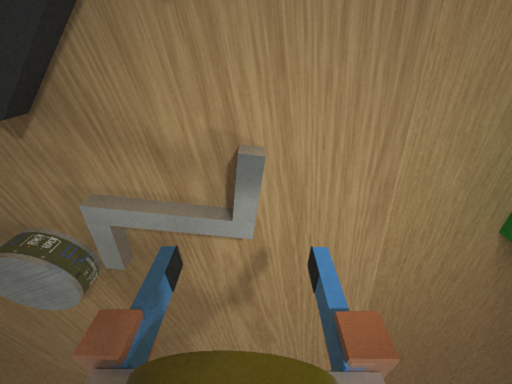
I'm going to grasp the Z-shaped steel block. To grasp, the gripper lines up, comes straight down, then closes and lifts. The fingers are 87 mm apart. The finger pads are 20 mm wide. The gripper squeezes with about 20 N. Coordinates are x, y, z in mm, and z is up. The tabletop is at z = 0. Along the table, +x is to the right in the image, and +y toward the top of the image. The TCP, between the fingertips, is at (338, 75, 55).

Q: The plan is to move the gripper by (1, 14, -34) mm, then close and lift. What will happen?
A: The fingers miss it, and close on air.

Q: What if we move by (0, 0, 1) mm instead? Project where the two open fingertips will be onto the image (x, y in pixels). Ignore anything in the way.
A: (180, 256) and (309, 257)

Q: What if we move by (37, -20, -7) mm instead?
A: (237, 266) and (353, 266)

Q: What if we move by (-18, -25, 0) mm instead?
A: (162, 277) and (279, 278)

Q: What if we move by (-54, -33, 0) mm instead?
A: (119, 283) and (232, 283)
